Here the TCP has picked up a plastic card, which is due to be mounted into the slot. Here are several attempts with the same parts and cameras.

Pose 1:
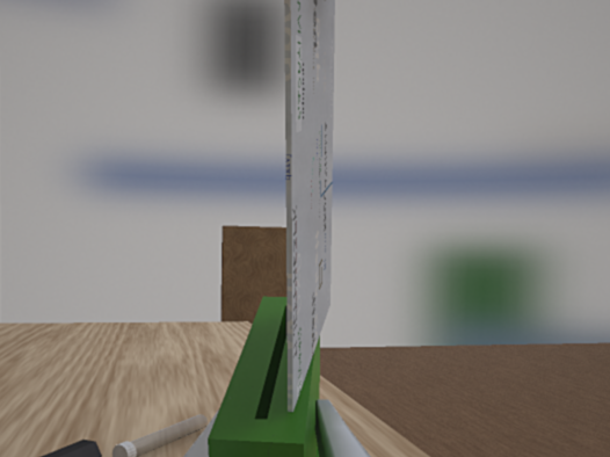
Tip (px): [313, 348]
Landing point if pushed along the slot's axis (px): [313, 349]

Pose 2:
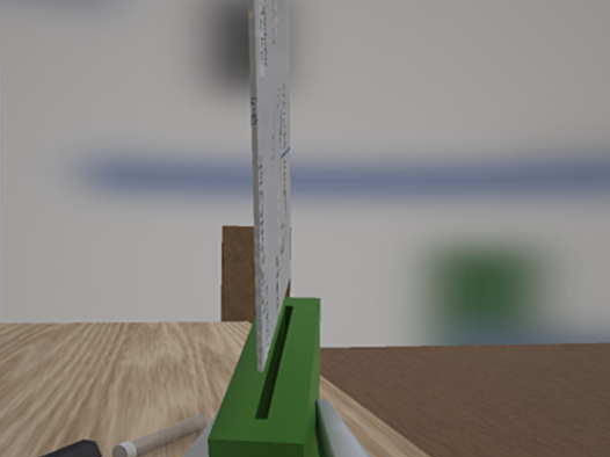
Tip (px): [277, 314]
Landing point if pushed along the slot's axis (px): [278, 350]

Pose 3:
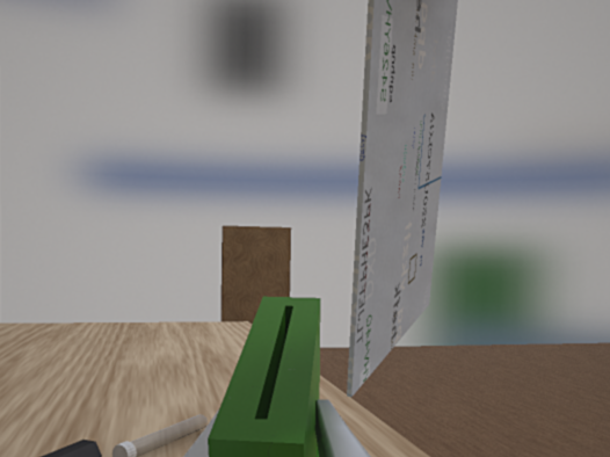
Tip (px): [395, 342]
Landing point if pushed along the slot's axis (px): [394, 352]
